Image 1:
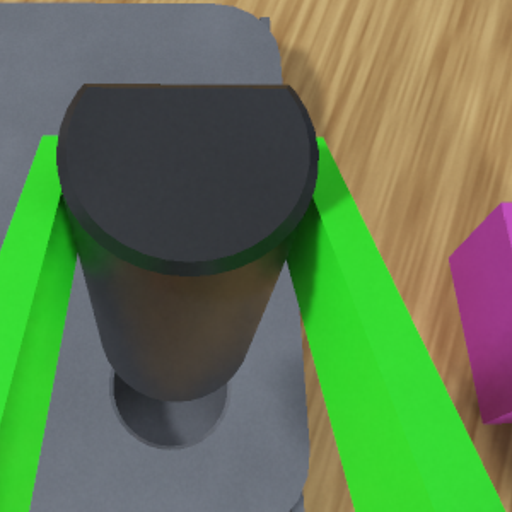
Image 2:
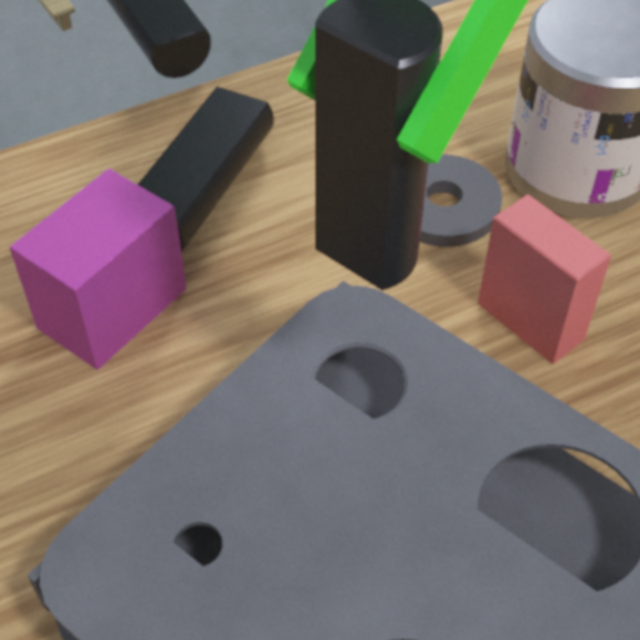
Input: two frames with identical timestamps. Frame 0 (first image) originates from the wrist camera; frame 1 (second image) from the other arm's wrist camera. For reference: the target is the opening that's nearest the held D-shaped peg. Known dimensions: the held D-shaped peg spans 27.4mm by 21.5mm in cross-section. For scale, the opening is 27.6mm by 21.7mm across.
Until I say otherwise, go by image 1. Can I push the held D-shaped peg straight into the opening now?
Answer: Yes. It's lined up and straight, so slide it straight in.
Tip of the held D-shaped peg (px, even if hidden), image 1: [175, 323]
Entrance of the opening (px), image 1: [170, 383]
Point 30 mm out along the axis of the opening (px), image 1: [172, 356]
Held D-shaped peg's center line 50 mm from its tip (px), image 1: [182, 224]
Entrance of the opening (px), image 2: [359, 380]
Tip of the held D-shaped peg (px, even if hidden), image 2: [366, 255]
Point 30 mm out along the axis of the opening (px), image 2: [363, 320]
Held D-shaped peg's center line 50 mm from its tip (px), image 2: [374, 109]
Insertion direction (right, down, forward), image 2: [0.02, 0.61, 0.79]
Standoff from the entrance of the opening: 57.5 mm
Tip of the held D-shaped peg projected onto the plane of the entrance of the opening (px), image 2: [359, 380]
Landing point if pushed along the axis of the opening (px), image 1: [170, 383]
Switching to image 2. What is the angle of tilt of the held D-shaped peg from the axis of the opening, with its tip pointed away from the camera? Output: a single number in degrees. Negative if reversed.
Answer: 0
